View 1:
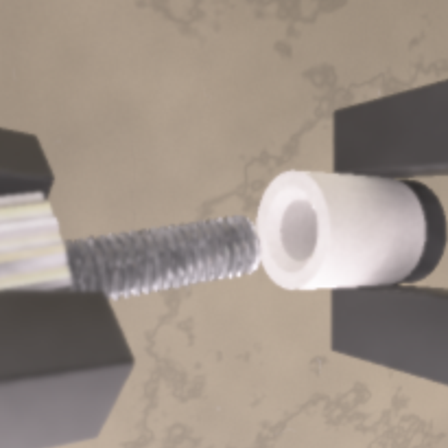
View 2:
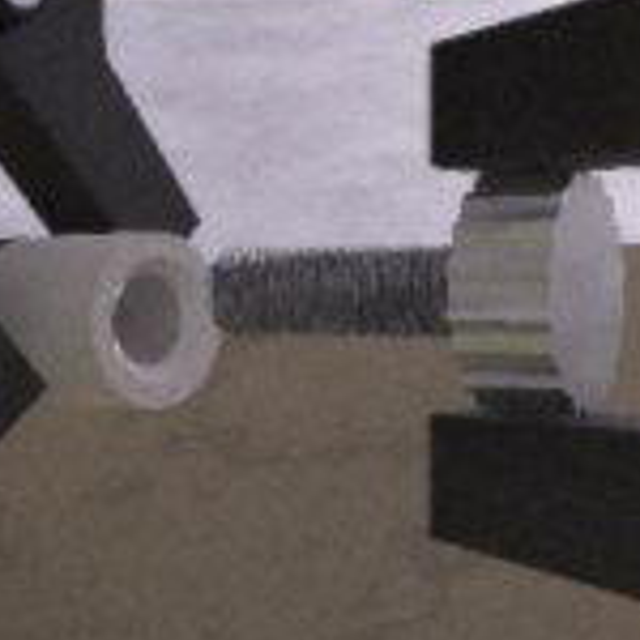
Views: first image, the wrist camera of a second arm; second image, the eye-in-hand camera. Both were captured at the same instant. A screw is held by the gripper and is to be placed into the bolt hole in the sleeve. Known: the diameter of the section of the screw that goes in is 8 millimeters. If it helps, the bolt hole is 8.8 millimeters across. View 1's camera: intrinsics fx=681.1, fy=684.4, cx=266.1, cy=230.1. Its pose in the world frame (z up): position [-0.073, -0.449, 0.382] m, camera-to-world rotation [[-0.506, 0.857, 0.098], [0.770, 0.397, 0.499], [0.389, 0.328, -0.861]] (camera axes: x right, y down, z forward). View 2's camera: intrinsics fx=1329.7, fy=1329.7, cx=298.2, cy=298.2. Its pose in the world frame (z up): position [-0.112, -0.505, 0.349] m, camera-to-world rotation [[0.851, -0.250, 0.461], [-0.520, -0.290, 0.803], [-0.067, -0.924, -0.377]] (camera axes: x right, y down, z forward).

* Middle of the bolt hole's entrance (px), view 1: (290, 229)
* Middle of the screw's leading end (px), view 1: (247, 243)
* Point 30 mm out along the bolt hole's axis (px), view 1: (84, 227)
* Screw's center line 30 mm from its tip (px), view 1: (6, 284)
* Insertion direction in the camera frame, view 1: [0.81, 0.01, 0.59]
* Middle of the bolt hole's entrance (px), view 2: (160, 320)
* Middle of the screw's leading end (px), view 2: (229, 291)
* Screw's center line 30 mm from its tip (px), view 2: (550, 290)
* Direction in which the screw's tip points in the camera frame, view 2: [-0.87, 0.00, 0.50]
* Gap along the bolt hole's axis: 8.7 mm
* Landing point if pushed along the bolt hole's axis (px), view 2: (161, 291)
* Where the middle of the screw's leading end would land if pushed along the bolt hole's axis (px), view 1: (299, 243)
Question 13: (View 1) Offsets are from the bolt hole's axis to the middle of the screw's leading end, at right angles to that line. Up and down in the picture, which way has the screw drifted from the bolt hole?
Down
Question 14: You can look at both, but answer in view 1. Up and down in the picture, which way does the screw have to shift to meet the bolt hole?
Up
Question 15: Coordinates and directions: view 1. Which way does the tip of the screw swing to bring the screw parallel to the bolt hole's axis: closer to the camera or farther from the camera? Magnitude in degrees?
Farther, 7°
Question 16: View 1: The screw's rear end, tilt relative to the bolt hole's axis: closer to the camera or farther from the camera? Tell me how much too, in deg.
Farther, 7°
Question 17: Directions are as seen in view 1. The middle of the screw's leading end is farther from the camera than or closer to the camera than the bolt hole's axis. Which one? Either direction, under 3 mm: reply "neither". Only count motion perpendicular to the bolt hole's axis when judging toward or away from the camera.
neither
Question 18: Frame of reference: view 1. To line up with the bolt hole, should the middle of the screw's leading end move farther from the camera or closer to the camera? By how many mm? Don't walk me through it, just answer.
Farther, 1.9 mm
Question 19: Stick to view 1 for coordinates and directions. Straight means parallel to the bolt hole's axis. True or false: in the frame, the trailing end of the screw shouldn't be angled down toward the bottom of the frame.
True
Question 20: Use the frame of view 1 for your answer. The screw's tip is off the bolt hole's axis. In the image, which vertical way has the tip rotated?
Up
